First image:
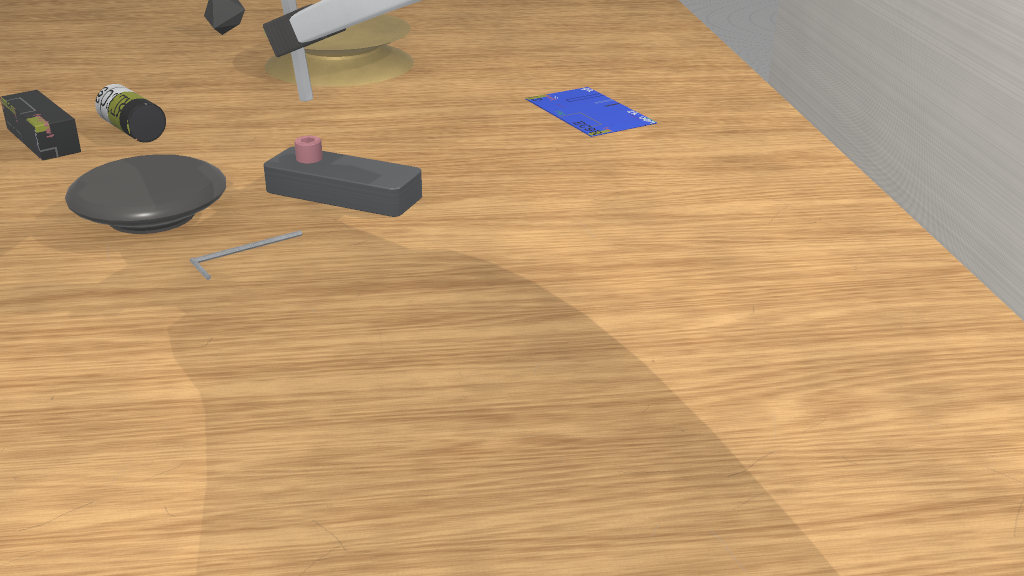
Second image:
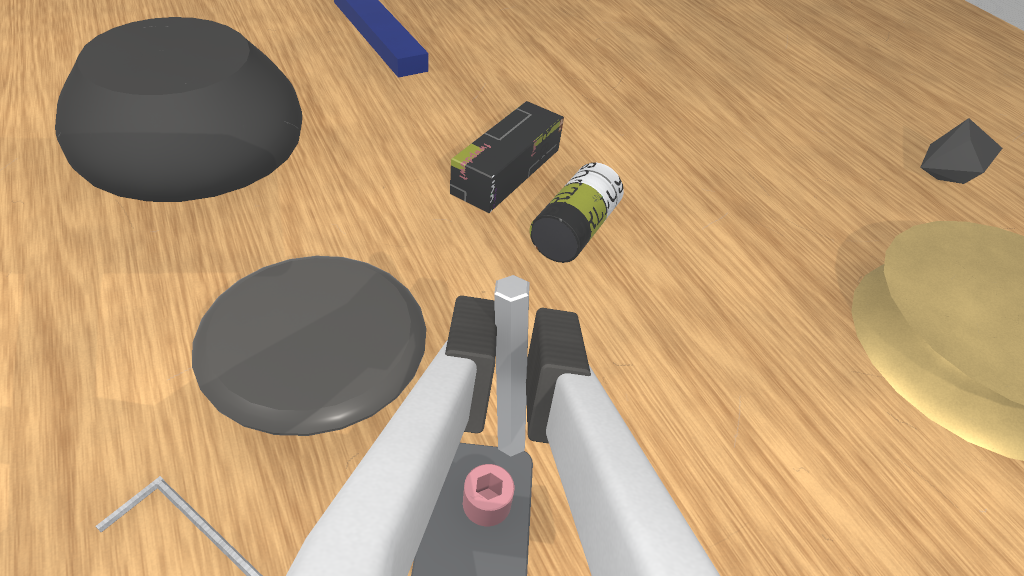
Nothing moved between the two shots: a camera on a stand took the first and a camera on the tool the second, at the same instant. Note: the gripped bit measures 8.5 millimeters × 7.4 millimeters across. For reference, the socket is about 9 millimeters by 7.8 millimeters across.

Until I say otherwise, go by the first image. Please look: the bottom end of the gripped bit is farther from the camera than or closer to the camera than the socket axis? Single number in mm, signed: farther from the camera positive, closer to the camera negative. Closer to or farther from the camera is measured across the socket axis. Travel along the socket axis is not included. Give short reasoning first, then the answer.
The first image: tip at [306, 99], socket at [307, 140]
The second image: tip at [511, 444], socket at [489, 486]
Let g be the gap along the axis, d the offset away from the first image's camera, and s the offset to the right in the first image
s ≈ 1.3 mm
In the first image it looks 23.1 mm out along the axis: 0.93 g + 0.36 d = 23.1
In the second image it looks 4.4 mm across the axis (right is positive): 0.81 d + 0.59 s = 4.4
Solving: g = 23.1 mm, d = 4.5 mm
Answer: 4.5
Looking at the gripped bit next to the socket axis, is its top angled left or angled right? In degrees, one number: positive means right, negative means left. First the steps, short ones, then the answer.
Tip at [306, 99]
50 mm back along its center line: [290, 13]
If it were straight, that would be at [299, 11]
The difference has a component of 8.3 px left
At about 1.86 px/mm, that's 8.3 / 1.86 = 4.5 mm
Its top leans asin(4.5 / 50) = 5° that way, so its tip points right
Answer: -5
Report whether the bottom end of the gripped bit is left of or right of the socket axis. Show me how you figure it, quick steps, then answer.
Tip at [306, 99], socket at [307, 140]
Gap along the axis ≈ 23.0 mm
Pushed straight in, it lands at [309, 137]
Its miss has a component of 2.3 px right
Scale that way ≈ 1.76 px/mm
Offset = 2.3 / 1.76 = 1.3 mm
Answer: Right
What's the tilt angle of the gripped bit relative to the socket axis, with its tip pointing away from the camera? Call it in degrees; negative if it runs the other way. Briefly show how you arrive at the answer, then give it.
If it were straight, the gripped bit would be seen about 71° from end-on
It's seen about 68° from end-on
Its top leans 71 - 68 = 3° closer to the camera, so its tip points farther from the camera
Answer: 3
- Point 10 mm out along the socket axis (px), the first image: [306, 123]
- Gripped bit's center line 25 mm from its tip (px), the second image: [511, 389]
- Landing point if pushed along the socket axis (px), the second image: [504, 483]
